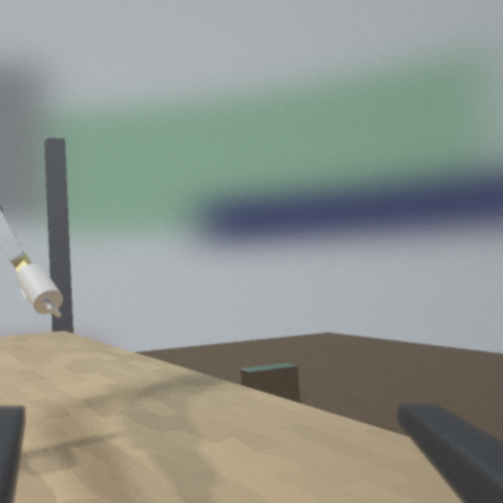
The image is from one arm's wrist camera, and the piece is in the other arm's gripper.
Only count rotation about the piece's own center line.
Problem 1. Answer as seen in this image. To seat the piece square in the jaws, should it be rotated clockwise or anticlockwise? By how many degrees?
11° clockwise
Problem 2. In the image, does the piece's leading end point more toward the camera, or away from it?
toward
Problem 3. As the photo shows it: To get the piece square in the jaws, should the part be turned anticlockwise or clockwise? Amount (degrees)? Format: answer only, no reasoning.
11° clockwise
